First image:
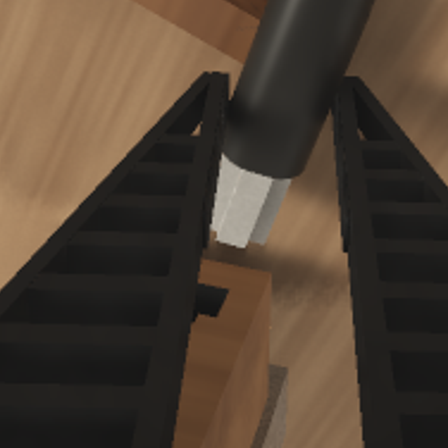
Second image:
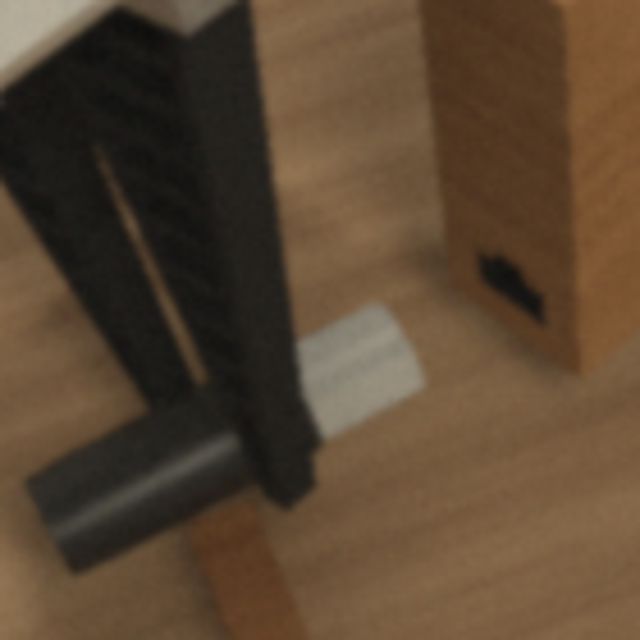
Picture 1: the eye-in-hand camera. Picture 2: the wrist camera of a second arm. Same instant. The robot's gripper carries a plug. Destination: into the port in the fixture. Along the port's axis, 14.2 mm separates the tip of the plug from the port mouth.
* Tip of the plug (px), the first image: (232, 223)
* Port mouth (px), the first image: (191, 296)
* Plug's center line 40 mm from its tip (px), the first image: (311, 24)
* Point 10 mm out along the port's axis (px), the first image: (190, 249)
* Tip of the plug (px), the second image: (400, 343)
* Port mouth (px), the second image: (511, 287)
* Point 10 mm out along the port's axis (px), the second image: (456, 334)
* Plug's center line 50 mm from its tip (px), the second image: (54, 525)
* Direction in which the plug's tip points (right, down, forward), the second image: [0.86, -0.47, 0.21]
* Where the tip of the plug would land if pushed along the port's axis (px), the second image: (477, 277)
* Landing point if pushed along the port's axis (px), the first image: (231, 290)

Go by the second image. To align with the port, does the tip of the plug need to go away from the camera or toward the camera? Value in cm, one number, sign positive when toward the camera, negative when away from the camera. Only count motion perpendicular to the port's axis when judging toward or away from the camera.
0.6

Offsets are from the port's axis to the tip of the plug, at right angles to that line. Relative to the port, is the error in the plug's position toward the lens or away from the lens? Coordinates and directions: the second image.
Away from the lens

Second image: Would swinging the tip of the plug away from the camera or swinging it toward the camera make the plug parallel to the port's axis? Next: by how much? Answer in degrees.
Away, 11°

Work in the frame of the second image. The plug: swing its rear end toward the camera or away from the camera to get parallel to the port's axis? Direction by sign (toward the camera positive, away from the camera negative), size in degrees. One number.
11

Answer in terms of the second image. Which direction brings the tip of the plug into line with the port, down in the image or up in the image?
Down

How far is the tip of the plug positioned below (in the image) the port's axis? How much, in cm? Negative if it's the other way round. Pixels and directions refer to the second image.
-0.4

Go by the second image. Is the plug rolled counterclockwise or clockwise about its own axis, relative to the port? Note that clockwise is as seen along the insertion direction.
Counterclockwise

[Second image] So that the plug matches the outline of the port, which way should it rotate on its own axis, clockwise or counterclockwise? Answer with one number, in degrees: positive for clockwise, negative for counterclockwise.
14

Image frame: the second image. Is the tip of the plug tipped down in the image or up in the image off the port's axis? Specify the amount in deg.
Down, 13°

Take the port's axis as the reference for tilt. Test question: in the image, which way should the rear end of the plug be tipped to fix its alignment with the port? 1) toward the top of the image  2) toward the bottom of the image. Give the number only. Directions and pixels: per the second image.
2

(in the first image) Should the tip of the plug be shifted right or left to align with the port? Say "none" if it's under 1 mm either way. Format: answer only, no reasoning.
Left

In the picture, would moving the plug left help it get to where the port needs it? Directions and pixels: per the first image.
Yes
